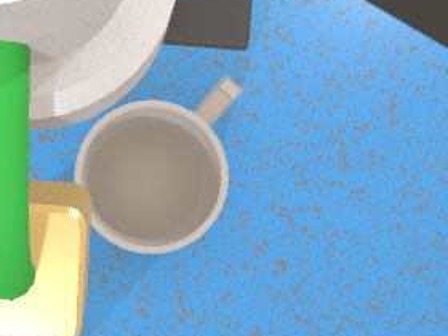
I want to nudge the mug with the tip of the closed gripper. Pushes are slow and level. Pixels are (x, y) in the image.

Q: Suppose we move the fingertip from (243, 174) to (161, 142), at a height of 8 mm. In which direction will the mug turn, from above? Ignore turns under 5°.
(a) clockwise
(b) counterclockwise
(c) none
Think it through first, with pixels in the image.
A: In the image, it goes mostly left.
The center of mass is at (154, 171). Projected to the push's height, it's at (151, 174).
The push's line passes above the center of mass.
Pushing left, above the center of mass, turns it counterclockwise.
Answer: b
